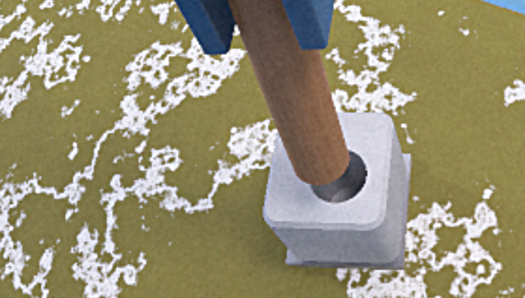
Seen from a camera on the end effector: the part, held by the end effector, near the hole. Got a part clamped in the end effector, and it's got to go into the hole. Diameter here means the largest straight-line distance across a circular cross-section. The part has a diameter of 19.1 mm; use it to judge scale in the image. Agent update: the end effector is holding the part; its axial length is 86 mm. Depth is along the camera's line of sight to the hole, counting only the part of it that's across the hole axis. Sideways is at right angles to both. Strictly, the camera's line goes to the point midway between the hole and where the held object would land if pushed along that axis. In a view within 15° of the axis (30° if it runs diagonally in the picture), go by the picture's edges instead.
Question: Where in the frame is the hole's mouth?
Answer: (337, 175)
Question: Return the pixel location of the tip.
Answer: (321, 160)
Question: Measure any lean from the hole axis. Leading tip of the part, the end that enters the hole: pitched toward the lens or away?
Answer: Toward the lens
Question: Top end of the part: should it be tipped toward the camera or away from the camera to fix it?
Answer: toward
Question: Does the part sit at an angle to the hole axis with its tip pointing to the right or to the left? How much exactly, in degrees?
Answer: Left, 5°
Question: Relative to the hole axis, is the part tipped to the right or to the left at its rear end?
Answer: Right
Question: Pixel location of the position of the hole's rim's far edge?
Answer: (326, 152)
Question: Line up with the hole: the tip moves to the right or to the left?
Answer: Right
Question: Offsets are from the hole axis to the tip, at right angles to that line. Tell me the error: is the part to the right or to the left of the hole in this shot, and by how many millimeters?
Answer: To the left, 3 millimeters
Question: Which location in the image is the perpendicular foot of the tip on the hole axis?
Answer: (328, 156)
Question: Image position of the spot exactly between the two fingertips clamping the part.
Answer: (273, 19)
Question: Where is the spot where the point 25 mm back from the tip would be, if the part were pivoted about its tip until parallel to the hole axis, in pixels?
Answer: (301, 121)
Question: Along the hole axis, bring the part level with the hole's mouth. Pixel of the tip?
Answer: (331, 180)
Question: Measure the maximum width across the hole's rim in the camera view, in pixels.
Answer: 59 px
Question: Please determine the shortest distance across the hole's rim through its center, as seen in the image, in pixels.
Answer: 52 px
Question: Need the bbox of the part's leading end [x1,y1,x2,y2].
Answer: [293, 137, 349, 185]
